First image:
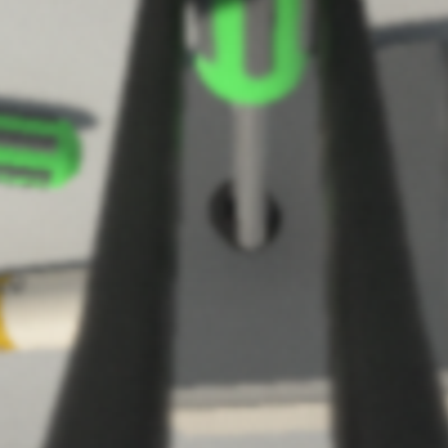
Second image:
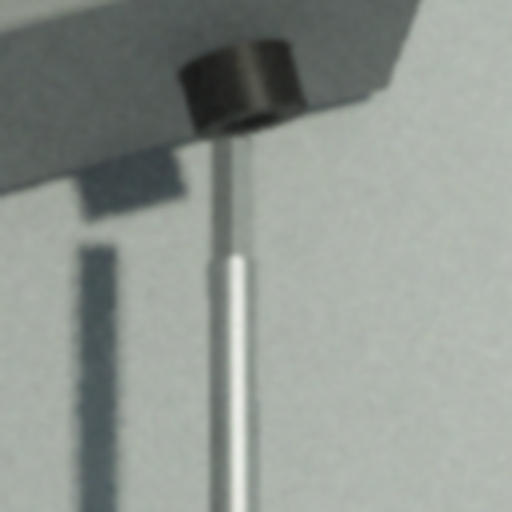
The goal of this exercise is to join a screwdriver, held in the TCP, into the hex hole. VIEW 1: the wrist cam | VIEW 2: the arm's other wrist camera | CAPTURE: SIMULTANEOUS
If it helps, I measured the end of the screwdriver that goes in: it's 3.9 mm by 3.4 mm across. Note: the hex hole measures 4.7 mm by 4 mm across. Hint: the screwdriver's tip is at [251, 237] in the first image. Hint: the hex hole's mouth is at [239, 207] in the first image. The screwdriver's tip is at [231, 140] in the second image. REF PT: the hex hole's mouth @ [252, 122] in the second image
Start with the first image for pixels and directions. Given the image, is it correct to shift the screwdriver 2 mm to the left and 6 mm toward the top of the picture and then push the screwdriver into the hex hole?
Not yet. Tilt the screwdriver's back end 15 degrees to the left, pivoting on its leading end. Then make that move, and slide it straight in.
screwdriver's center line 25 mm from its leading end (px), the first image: [251, 173]
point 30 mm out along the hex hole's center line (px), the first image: [176, 124]
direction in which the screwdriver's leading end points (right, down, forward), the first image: [0.02, 0.55, 0.83]
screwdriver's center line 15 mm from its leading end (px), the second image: [233, 323]
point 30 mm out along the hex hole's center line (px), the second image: [348, 467]
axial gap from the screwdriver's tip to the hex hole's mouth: 2 mm
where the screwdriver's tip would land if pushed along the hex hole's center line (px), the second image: [224, 114]
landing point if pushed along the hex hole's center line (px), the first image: [255, 242]
